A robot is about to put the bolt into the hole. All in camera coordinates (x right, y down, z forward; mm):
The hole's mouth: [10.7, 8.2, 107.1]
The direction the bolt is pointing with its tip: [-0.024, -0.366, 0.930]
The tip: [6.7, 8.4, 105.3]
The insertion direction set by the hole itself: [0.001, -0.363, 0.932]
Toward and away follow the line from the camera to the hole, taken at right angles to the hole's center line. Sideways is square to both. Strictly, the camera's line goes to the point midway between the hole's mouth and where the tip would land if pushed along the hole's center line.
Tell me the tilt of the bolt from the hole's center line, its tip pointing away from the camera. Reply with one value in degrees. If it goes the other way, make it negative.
-0.4
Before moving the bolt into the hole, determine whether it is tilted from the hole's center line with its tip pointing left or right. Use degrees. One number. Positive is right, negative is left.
-1.4
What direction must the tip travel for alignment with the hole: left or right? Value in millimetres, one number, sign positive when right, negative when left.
3.8
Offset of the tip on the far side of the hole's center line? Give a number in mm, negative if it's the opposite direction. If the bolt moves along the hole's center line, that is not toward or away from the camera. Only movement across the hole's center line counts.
-1.2
